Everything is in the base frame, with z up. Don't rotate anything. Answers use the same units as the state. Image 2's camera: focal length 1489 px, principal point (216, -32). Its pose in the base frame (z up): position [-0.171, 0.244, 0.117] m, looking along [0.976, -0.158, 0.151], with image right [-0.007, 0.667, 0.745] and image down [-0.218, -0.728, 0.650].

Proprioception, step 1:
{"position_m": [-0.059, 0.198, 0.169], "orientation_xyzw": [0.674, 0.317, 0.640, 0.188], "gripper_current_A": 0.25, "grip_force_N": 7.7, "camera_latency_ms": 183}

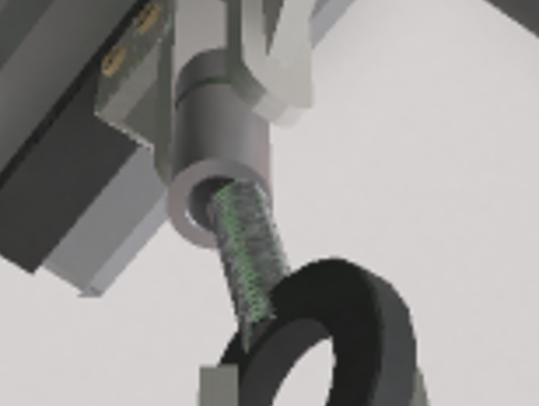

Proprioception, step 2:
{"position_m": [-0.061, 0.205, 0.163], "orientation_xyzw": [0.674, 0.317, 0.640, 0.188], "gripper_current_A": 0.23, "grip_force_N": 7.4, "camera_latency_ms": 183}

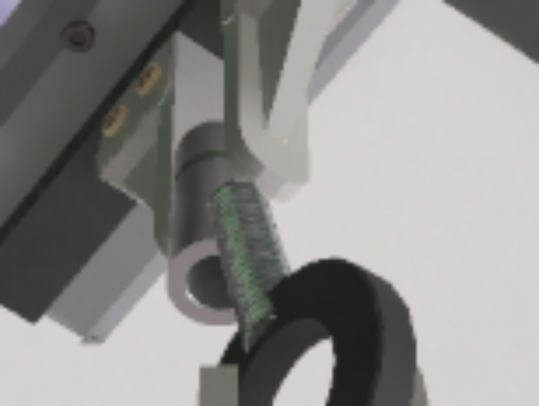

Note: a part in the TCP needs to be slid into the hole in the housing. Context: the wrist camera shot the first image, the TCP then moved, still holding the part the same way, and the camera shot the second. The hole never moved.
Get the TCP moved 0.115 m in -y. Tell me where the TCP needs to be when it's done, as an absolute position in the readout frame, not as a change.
[-0.061, 0.090, 0.163]

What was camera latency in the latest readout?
183 ms
